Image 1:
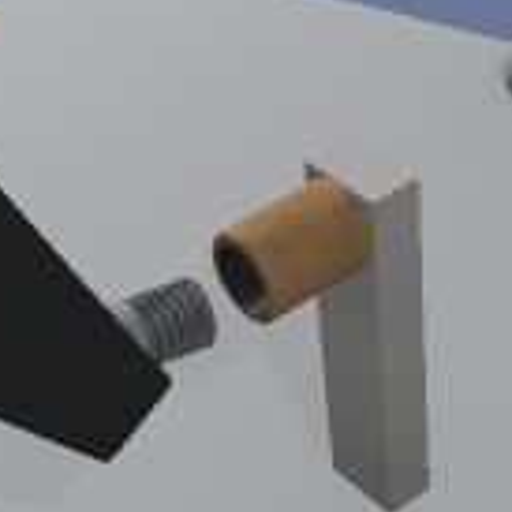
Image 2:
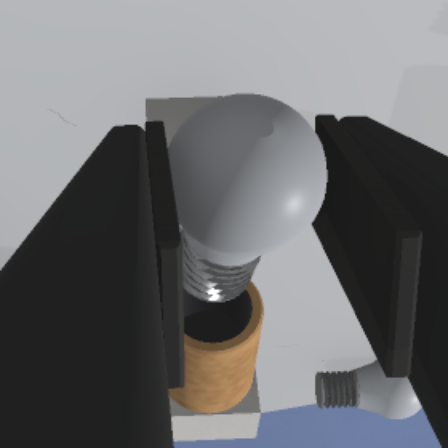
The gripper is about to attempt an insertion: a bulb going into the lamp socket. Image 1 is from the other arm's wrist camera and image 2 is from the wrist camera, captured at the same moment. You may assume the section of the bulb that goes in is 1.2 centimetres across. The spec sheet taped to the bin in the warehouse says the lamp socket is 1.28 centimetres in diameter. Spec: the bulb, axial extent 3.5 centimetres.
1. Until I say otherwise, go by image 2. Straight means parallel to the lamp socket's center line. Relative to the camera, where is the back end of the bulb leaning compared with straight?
Toward the camera
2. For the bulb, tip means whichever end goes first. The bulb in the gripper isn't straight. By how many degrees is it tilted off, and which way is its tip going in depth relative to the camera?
5°, tip away from the camera
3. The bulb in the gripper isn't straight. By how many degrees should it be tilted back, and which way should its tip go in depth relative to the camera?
5°, tip toward the camera
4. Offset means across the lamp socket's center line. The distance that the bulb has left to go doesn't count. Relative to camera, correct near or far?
Near
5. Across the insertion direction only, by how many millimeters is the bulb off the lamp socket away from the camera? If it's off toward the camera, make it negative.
+1.2 mm
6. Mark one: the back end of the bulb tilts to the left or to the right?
right
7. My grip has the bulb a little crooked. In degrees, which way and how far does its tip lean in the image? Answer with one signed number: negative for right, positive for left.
7°
